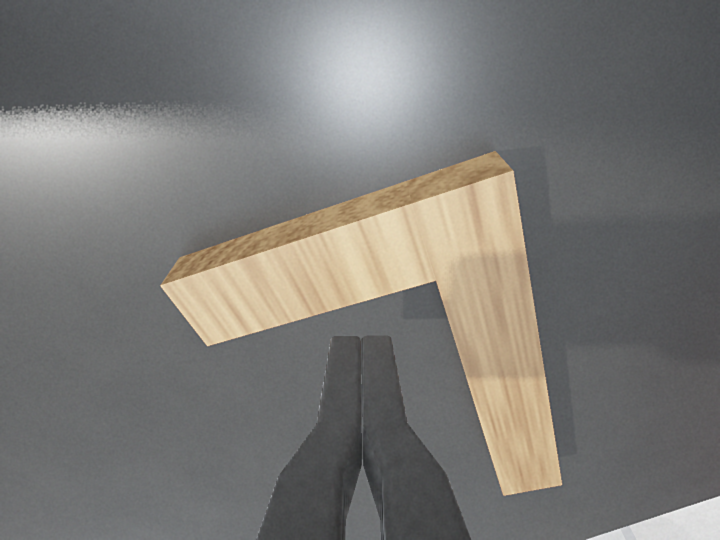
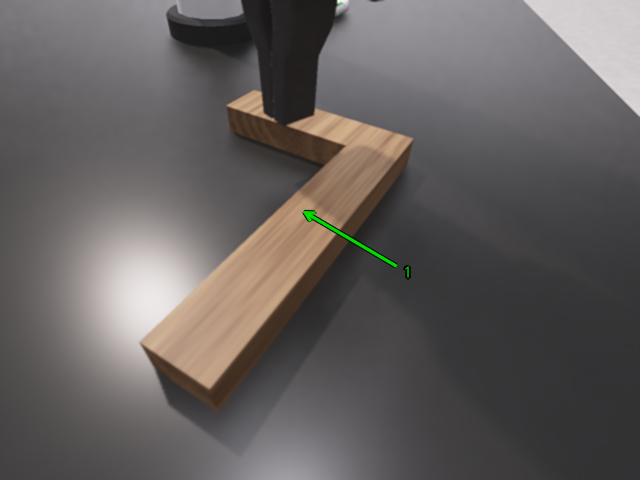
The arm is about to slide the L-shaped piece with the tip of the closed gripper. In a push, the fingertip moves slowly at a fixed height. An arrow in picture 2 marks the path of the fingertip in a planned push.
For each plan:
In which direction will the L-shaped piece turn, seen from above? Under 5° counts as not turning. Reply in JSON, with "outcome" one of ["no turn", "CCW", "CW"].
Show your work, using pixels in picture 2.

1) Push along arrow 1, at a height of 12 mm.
Center of mass: (308, 185)
Path: (395, 265) to (305, 212)
Looking along the push, its line passes 20 mm left of the center of mass.
Pushing on the left turns it clockwise.
Answer: {"outcome": "CW"}
